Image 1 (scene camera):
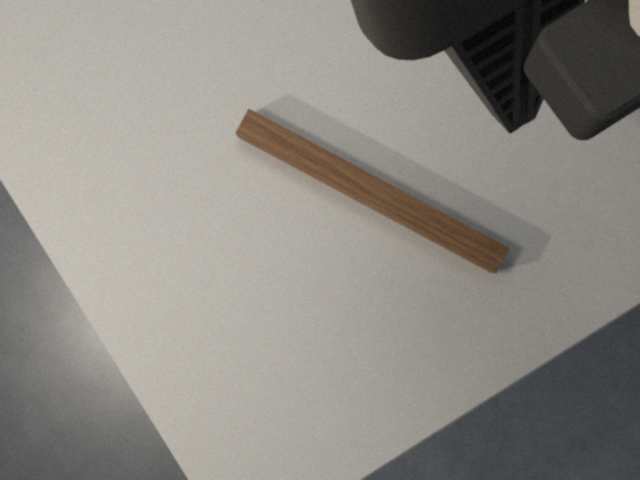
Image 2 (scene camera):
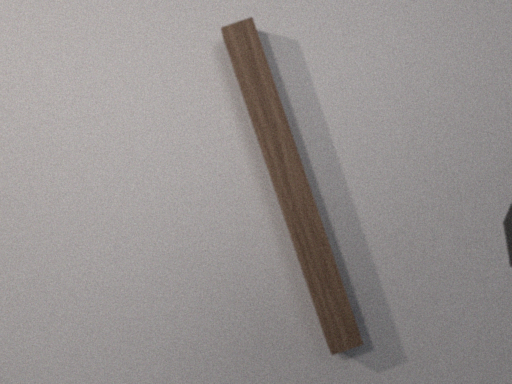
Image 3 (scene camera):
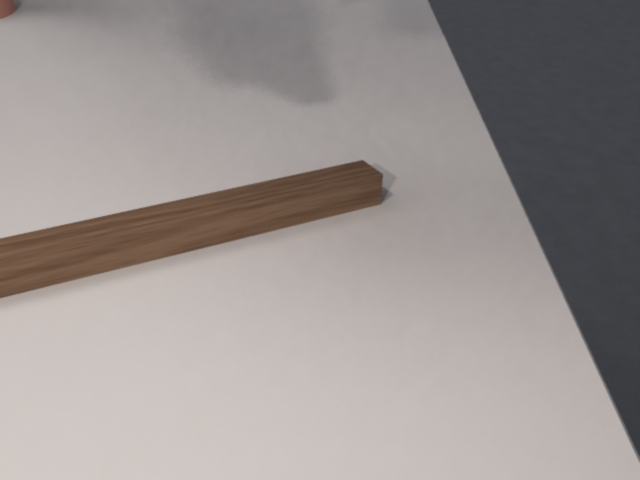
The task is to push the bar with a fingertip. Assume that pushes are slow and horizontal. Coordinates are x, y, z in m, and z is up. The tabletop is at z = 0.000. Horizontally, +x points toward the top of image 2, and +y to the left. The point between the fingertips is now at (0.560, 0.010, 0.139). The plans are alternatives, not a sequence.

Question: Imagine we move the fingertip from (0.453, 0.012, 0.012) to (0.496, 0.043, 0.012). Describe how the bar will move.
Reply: It slides along with almost no turn.

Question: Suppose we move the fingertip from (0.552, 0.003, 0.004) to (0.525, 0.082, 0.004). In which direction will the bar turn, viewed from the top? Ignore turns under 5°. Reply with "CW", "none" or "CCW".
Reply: CW

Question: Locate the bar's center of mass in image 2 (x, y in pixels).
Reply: (290, 185)

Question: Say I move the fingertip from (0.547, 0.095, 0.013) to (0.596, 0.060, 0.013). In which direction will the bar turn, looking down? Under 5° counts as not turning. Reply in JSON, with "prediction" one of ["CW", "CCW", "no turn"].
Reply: {"prediction": "CCW"}

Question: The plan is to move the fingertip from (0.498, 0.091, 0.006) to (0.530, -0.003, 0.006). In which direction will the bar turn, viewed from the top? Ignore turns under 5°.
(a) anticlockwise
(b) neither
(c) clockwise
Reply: a

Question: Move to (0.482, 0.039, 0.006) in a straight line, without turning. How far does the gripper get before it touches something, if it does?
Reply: About 0.139 m

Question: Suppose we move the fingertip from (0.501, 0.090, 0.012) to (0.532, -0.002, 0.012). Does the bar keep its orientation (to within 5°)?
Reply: No.

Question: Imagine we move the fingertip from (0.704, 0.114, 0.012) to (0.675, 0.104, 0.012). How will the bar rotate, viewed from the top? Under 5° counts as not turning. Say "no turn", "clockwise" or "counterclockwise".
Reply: no turn

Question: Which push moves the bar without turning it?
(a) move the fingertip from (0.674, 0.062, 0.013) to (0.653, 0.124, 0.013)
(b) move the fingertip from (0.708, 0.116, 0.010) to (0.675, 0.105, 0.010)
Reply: (b)

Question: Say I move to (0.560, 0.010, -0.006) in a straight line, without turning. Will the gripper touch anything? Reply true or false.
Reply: true
